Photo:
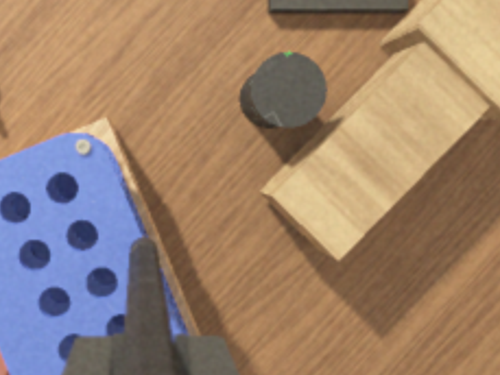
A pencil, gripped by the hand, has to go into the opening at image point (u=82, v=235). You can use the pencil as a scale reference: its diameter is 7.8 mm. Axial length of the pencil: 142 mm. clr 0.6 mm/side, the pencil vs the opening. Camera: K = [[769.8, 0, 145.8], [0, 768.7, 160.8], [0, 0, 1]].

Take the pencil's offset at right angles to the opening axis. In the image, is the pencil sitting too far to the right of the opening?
Yes
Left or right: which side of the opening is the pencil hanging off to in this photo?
right
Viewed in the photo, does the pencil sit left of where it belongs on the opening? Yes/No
No
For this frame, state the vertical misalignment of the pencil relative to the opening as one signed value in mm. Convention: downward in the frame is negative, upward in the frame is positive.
-3.9 mm
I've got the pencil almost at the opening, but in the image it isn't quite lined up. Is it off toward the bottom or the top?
bottom
